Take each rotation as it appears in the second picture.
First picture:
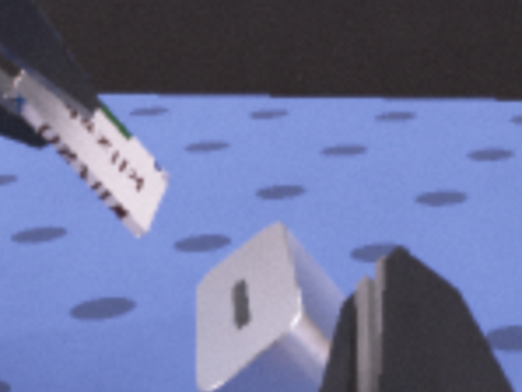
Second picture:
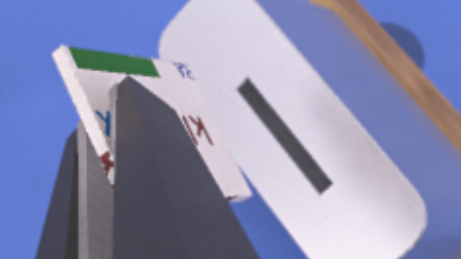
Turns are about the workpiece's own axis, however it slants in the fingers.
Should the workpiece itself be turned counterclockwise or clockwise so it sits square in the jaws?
Counterclockwise
